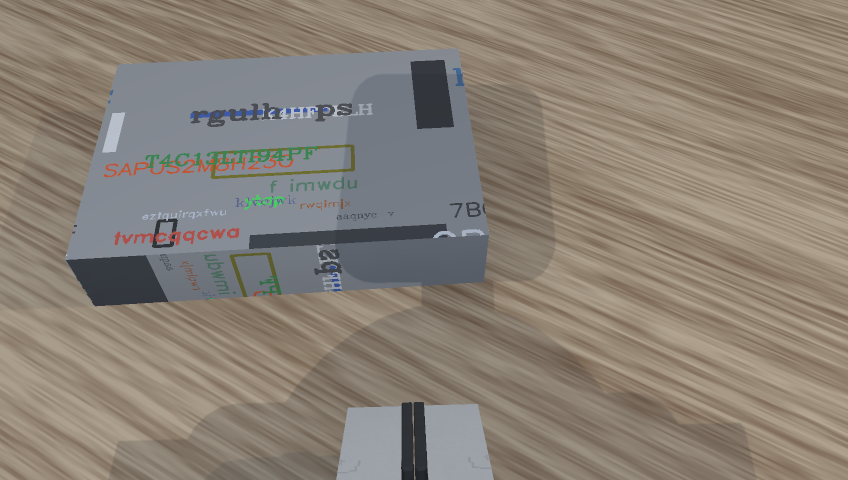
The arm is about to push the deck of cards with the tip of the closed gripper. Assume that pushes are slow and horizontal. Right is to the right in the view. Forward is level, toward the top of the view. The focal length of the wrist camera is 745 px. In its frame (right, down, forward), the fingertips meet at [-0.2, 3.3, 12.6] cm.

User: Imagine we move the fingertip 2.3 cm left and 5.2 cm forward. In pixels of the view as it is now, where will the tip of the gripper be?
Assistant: [307, 199]

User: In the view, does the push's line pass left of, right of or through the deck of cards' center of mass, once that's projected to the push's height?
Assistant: Through it

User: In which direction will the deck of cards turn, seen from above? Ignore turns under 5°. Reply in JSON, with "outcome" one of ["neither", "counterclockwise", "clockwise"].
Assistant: {"outcome": "neither"}

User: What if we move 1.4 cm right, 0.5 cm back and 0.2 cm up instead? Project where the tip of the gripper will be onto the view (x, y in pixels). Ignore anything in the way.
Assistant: [500, 457]
